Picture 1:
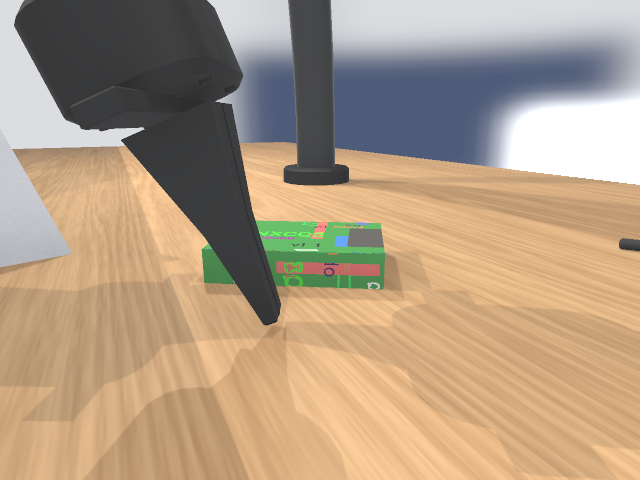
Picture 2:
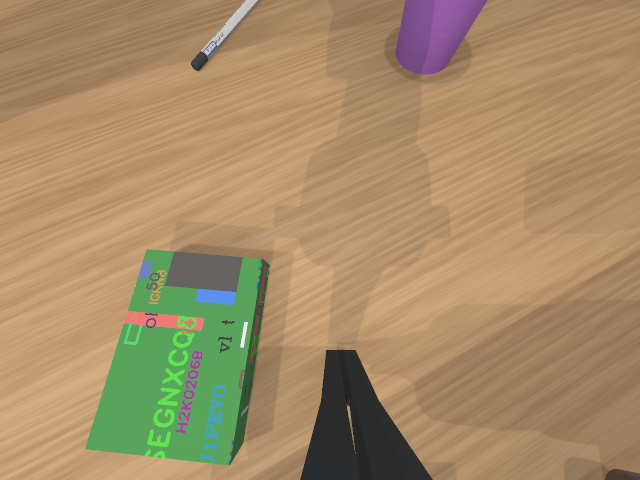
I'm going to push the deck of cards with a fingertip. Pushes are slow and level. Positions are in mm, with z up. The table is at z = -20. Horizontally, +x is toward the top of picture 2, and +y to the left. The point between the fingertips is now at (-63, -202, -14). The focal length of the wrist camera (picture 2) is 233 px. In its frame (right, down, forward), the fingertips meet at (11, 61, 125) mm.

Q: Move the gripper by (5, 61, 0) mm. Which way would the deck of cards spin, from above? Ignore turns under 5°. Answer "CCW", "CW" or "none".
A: none

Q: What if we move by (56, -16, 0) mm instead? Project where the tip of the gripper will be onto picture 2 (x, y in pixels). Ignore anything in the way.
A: (364, 252)
